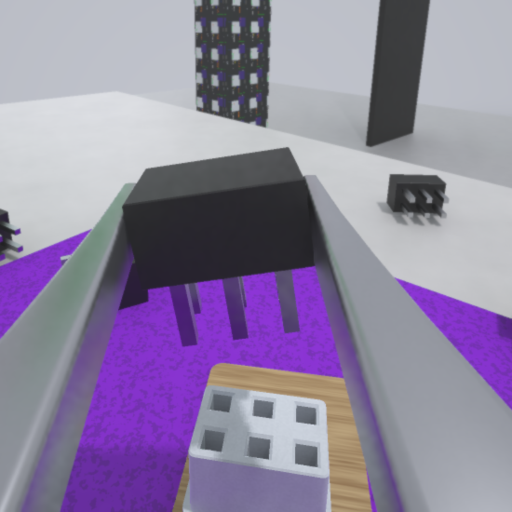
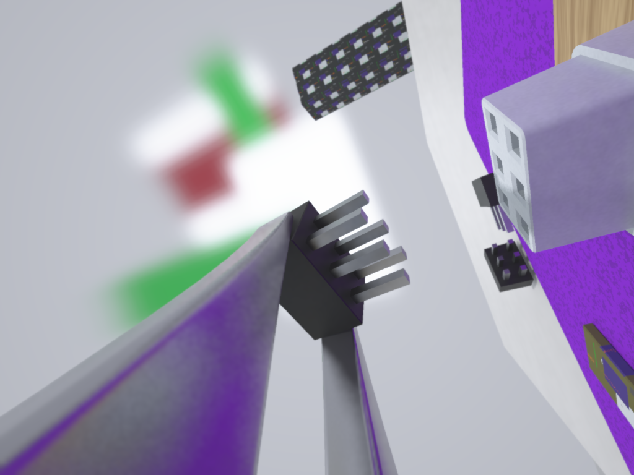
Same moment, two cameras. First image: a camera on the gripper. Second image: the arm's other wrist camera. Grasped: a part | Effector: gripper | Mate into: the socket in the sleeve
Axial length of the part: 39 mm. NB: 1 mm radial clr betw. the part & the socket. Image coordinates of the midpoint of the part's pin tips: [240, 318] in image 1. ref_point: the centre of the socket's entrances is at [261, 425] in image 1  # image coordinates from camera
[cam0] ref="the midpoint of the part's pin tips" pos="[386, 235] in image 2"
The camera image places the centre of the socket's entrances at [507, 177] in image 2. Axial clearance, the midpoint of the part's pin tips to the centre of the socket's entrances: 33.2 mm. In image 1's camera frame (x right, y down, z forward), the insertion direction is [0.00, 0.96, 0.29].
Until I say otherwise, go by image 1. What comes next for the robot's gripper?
Swing the part's back end 9° right, pivoting on its leading end. Roll it 9° clockwise, as seen from its back end. Move the part 6.0 mm right. Then push it straight in.

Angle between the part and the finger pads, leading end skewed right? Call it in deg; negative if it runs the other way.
+6

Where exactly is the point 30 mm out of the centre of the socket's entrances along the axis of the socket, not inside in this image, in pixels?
[264, 331]

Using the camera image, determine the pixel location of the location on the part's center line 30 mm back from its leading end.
[220, 207]

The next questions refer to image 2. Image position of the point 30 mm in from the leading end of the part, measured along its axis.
[308, 272]

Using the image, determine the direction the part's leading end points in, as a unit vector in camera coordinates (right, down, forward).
[0.79, -0.42, -0.45]

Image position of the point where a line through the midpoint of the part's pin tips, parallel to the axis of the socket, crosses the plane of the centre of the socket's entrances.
[510, 195]

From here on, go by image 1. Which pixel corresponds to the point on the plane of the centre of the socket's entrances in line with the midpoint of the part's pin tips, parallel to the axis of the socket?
[238, 422]
